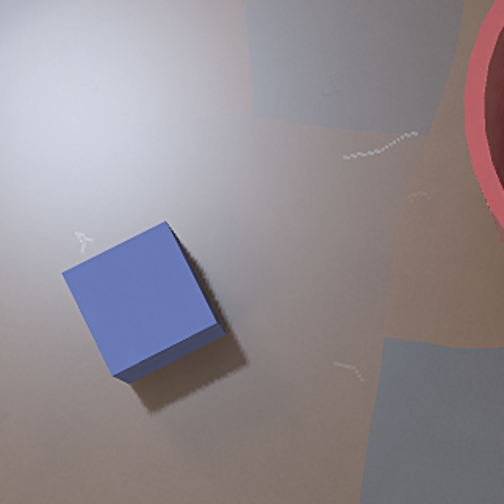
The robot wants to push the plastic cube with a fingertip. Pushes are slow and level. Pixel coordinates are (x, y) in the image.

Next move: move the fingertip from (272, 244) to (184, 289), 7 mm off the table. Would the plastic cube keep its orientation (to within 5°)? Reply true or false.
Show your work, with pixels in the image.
In the image, it goes mostly left.
The center of mass is at (146, 304). Projected to the push's height, it's at (150, 307).
The push's line passes through the center of mass.
Pushing left, through the center of mass, slides it with almost no turn.
Answer: true
